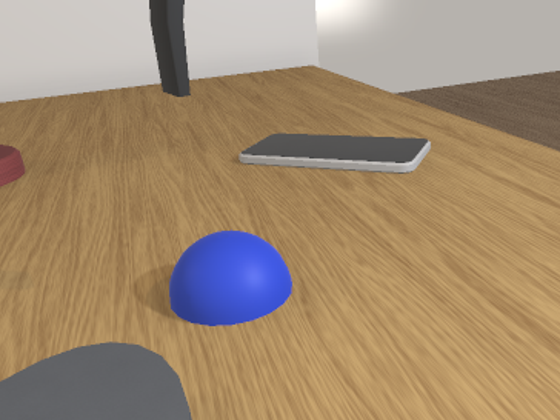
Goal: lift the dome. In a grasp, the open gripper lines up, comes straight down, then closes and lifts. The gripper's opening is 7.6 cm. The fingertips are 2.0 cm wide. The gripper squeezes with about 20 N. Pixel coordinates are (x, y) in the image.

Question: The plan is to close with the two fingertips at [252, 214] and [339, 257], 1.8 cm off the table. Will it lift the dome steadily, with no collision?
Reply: No.
